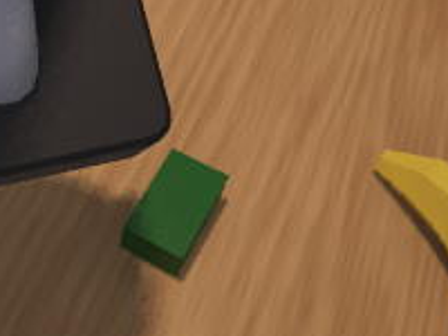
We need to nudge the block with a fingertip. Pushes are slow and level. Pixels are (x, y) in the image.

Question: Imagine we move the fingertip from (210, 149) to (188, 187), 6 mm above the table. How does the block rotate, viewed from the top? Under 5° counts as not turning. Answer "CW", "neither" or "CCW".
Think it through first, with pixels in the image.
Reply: In the image, it goes mostly down.
The center of mass is at (174, 211).
The push's line passes through the center of mass.
Pushing down, through the center of mass, slides it with almost no turn.
Answer: neither
